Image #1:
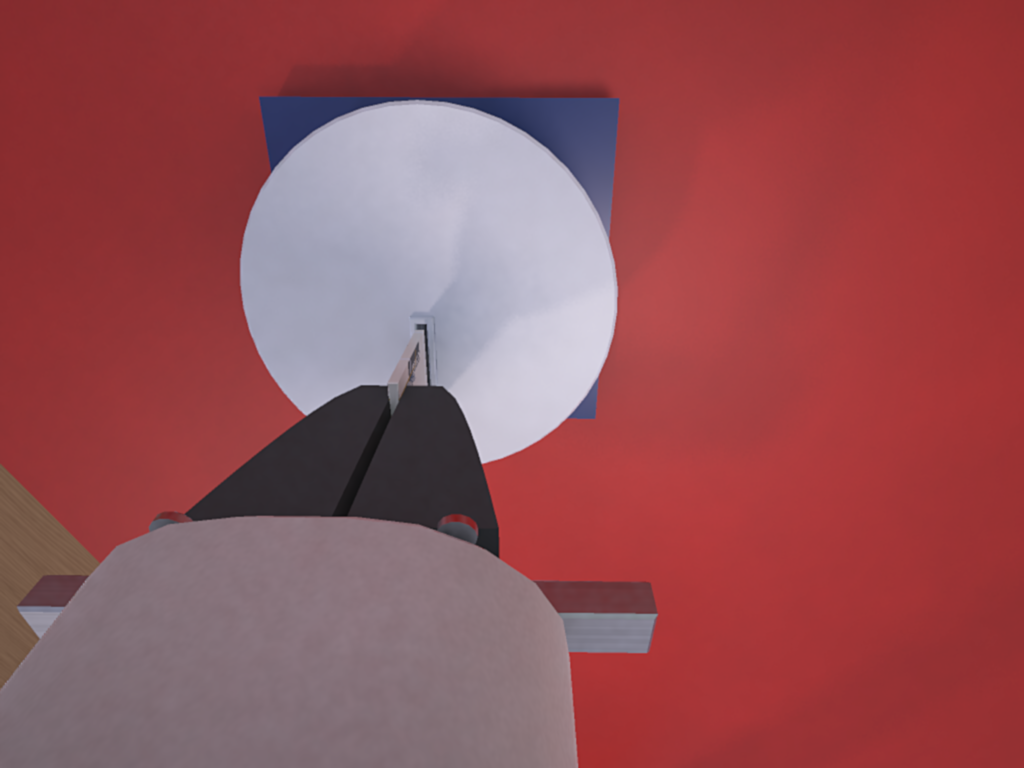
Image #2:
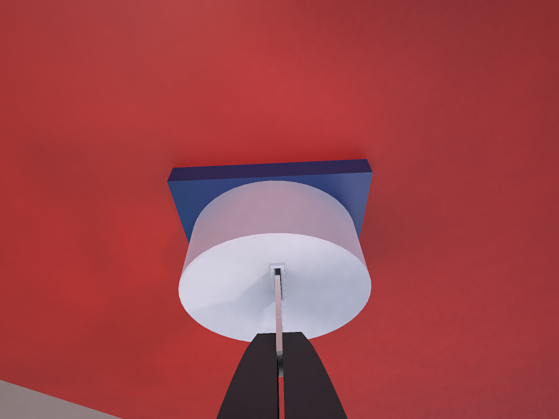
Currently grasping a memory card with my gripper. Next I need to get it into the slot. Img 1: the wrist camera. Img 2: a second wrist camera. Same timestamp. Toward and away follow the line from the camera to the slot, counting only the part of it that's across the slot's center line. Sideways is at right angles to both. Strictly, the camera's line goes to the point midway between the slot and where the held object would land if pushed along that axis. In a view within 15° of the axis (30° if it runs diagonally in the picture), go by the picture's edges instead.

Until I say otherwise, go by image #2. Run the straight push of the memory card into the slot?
Yes. It's lined up and straight, so slide it straight in.

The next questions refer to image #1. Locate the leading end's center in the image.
[422, 374]

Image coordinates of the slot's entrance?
[424, 369]

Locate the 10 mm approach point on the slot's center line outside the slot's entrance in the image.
[417, 385]

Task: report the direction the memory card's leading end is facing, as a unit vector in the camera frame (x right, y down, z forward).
[0.01, -0.41, 0.91]

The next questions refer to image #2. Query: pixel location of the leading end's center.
[278, 290]

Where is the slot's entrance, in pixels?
[278, 285]

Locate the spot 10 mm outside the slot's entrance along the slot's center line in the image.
[279, 304]

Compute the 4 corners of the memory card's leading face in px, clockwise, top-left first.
[274, 275], [279, 274], [281, 305], [277, 305]

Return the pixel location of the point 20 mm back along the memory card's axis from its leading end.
[279, 333]

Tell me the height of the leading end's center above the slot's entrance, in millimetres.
3.0

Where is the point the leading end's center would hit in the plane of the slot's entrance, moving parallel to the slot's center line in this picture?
[278, 285]

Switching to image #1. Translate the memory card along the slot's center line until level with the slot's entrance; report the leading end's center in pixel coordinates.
[424, 369]
